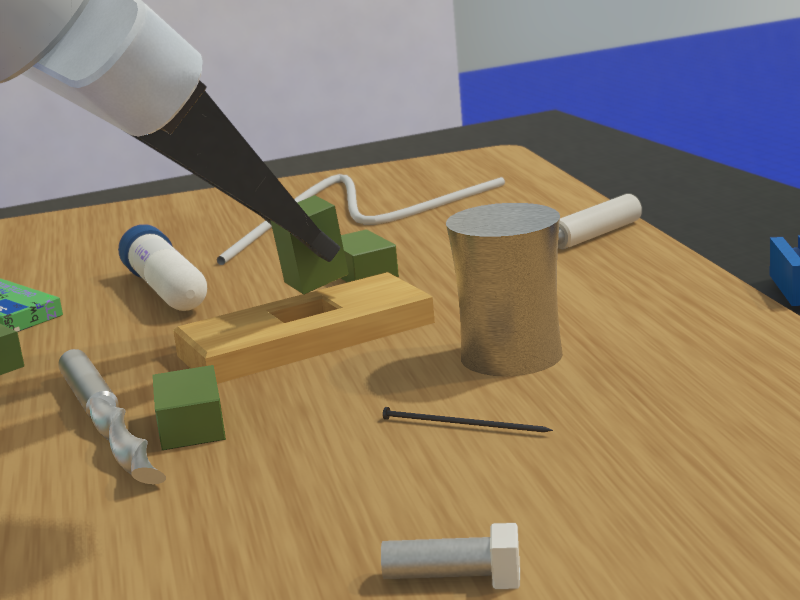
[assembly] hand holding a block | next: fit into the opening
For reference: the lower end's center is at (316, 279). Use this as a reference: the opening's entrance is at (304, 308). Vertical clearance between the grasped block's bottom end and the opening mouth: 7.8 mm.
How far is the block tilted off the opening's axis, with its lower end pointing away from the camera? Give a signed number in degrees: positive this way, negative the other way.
+8

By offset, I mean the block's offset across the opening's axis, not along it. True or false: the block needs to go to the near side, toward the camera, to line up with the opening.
True

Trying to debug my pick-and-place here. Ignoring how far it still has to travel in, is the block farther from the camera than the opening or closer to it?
Farther

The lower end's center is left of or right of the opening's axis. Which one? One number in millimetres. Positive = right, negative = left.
+6.5

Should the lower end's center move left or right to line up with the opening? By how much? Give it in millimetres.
6.5 mm left

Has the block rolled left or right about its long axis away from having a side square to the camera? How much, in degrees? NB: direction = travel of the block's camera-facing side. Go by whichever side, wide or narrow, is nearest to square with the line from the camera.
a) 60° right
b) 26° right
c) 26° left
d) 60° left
b

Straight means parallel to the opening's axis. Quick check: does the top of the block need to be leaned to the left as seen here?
No.

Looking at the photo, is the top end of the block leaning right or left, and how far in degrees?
Left, 5°

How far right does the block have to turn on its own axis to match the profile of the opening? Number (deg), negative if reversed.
-5

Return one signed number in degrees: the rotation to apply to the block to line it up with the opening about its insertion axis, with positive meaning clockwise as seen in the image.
5

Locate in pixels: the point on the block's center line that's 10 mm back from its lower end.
(312, 257)

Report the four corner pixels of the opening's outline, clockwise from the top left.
(268, 310), (321, 296), (339, 307), (285, 321)

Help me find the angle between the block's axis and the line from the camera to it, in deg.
63

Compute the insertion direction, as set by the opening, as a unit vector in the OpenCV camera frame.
[0.09, 0.94, 0.34]

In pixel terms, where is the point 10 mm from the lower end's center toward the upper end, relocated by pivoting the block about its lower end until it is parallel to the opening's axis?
(313, 256)

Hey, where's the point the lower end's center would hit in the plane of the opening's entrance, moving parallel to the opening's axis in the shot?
(318, 297)
